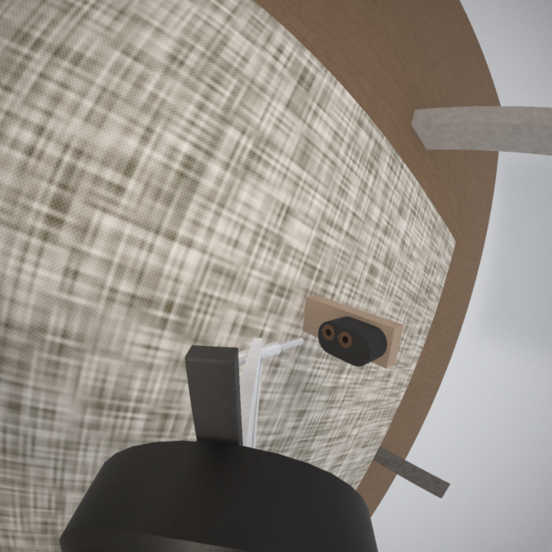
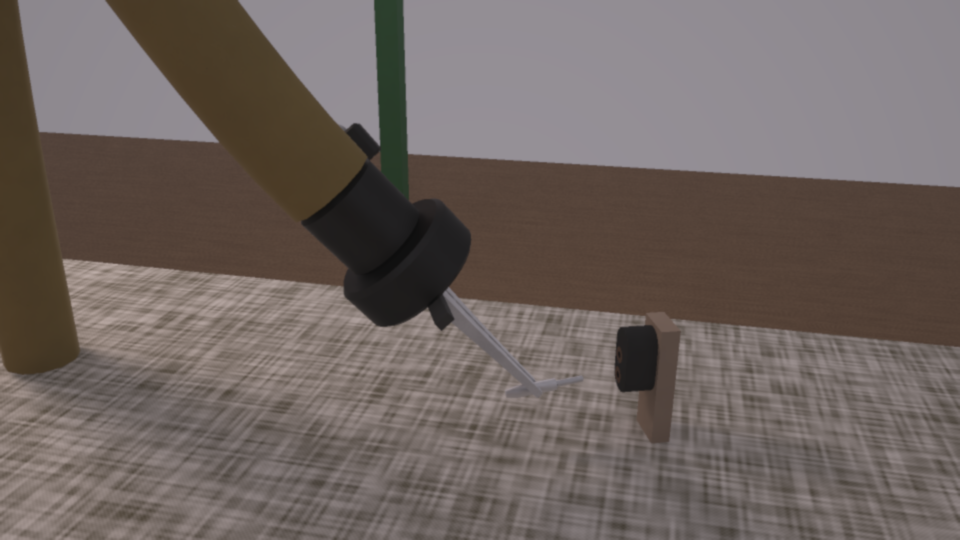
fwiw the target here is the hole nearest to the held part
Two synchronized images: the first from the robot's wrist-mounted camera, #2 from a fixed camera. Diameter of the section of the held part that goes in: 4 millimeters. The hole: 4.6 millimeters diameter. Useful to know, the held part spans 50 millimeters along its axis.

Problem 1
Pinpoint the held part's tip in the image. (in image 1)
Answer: (302, 340)
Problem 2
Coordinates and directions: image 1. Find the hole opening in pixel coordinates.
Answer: (328, 332)
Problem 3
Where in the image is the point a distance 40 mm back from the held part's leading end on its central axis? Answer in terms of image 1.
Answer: (243, 357)
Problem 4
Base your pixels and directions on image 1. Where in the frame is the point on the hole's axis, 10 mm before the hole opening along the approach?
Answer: (317, 335)
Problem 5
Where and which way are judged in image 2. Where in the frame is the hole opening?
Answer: (617, 374)
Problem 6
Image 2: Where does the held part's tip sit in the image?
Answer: (582, 378)
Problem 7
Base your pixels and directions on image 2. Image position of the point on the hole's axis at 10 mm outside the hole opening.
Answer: (602, 375)
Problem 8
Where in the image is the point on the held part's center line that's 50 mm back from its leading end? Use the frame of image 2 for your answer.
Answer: (506, 394)
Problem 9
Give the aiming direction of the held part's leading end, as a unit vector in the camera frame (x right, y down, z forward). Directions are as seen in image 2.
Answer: [0.97, -0.17, 0.17]
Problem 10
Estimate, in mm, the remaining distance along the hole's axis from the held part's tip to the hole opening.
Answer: 22.9 mm
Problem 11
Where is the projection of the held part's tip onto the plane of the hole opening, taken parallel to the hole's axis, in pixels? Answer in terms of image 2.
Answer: (617, 375)
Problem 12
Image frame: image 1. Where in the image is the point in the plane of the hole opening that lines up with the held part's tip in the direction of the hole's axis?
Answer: (327, 332)
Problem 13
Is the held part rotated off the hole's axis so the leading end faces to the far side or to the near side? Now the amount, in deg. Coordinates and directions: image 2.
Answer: Far side, 1°
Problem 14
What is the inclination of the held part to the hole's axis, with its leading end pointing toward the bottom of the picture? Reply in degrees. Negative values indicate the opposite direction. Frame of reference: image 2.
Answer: -7
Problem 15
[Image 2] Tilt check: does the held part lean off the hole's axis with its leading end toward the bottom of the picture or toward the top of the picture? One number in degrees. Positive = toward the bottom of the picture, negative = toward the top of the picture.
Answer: -7
